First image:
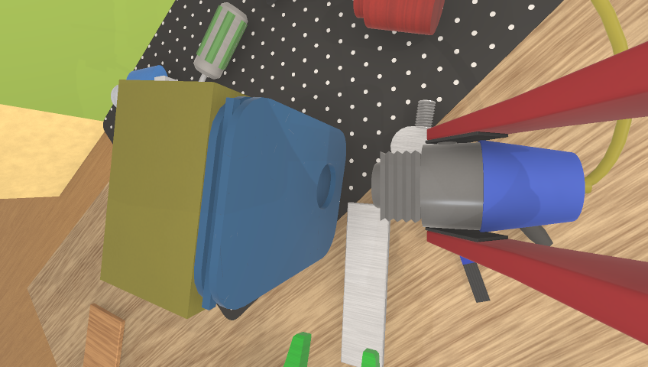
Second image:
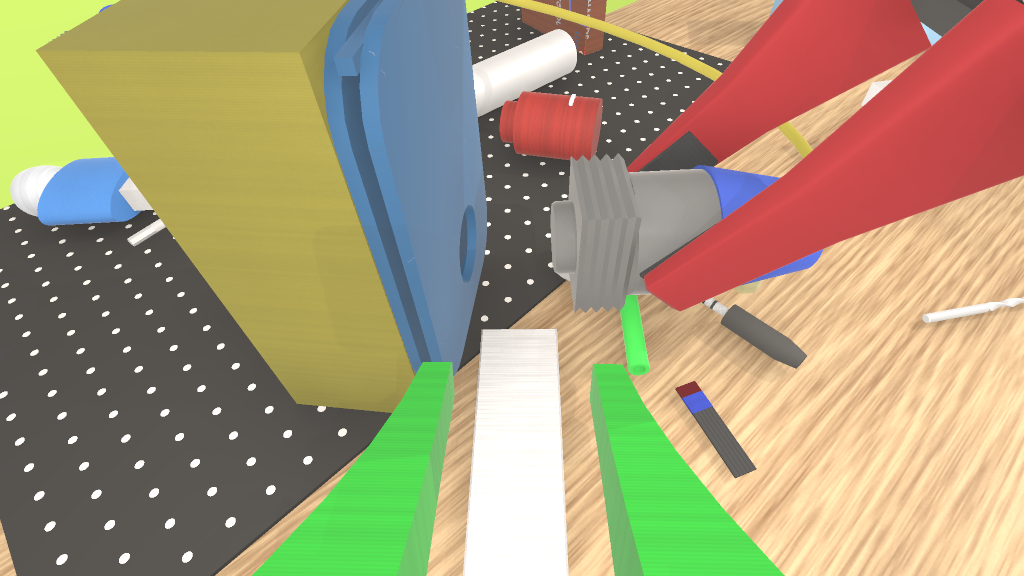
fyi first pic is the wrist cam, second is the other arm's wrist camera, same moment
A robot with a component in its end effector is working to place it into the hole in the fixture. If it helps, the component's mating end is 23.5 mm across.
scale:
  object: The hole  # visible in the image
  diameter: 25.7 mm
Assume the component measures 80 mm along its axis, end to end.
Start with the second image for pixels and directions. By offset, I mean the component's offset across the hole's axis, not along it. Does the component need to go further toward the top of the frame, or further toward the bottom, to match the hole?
Further toward the bottom

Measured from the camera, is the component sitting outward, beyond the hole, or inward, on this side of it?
Outward

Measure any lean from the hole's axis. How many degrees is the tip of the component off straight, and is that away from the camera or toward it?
6°, toward the camera

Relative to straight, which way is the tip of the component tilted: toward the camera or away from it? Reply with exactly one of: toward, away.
toward

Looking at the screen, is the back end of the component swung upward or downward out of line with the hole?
upward

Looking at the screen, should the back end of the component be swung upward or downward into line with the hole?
downward

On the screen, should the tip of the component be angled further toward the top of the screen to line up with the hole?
Yes
